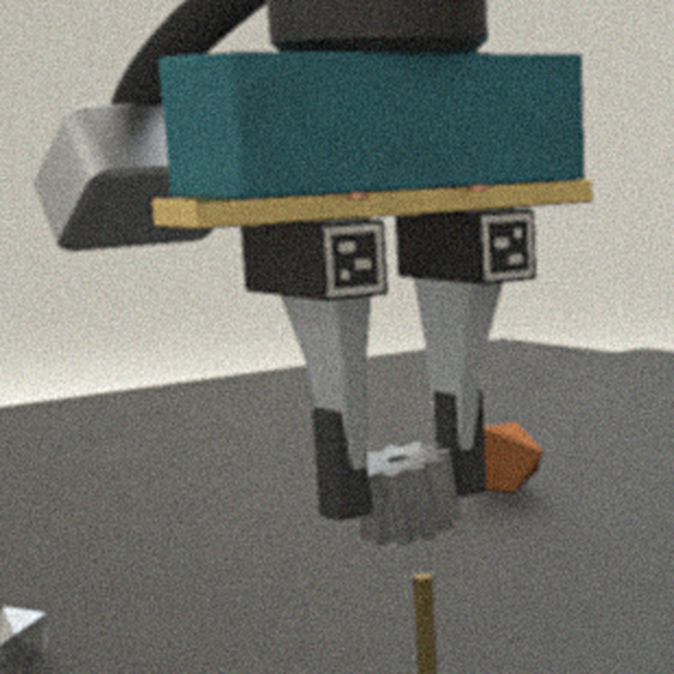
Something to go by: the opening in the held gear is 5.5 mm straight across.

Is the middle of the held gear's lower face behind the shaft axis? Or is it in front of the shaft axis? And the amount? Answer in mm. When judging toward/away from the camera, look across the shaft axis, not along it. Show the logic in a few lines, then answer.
Bottom at [410, 527], shaft at [422, 575]
Gap along the axis ≈ 10.5 mm
Pushed straight on, it lands at [413, 567]
Its miss has a component of 8.4 px away from the viewer
Scale that way ≈ 1.01 px/mm
Offset = 8.4 / 1.01 = 8.3 mm
Answer: 8.3 mm behind

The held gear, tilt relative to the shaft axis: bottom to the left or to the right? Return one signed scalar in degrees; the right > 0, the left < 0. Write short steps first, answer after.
Bottom at [410, 527]
10 mm back along its center line: [403, 490]
If it were straight, that would be at [408, 488]
The difference has a component of 5.0 px to the left
At about 4.02 px/mm, that's 5.0 / 4.02 = 1.2 mm
Its top leans asin(1.2 / 10) = 7° that way, so its bottom points to the right
Answer: 7

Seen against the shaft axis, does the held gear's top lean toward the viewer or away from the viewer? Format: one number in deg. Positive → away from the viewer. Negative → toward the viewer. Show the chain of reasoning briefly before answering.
If it were straight, the held gear would be seen about 77° from end-on
It's seen about 71° from end-on
Its top leans 77 - 71 = 6° toward the viewer, so its bottom points away from the viewer
Answer: -6
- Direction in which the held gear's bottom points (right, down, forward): [0.14, 0.92, 0.38]
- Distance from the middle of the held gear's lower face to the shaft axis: 8.6 mm
